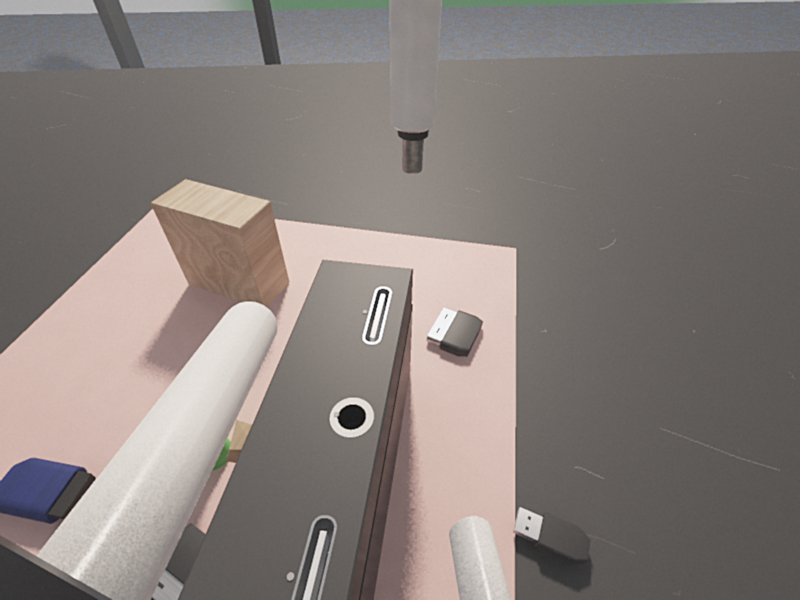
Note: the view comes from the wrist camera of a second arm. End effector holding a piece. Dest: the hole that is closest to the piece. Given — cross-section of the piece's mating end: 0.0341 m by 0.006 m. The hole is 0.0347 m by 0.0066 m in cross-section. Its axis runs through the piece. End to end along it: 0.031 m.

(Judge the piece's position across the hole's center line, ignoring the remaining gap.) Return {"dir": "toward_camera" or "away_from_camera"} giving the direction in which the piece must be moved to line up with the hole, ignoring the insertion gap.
{"dir": "away_from_camera"}

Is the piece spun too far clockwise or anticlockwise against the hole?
anticlockwise

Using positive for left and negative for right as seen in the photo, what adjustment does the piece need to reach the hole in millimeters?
+14.3 mm

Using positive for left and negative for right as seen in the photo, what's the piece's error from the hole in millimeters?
-14.3 mm
